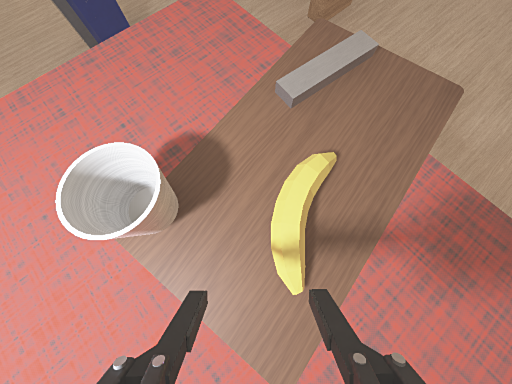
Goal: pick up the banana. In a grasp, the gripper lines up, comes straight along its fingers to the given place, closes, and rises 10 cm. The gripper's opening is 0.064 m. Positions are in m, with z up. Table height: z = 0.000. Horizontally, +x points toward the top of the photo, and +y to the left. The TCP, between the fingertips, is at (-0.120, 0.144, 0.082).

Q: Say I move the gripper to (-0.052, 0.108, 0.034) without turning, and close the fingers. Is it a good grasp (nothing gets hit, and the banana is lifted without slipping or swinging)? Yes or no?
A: No

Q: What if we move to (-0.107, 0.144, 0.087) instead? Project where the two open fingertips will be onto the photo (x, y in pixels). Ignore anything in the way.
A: (207, 276) and (308, 275)

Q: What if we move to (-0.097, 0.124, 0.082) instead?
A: (239, 259) and (335, 258)

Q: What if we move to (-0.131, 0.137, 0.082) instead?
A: (216, 316) and (319, 315)

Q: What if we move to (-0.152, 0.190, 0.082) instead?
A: (125, 357) and (233, 356)

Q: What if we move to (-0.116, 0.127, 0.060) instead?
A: (237, 285) and (324, 284)

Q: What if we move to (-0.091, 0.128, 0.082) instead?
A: (233, 249) and (328, 248)

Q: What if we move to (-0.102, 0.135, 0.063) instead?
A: (227, 266) and (313, 265)

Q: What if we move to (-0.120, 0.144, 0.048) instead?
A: (217, 289) and (298, 288)
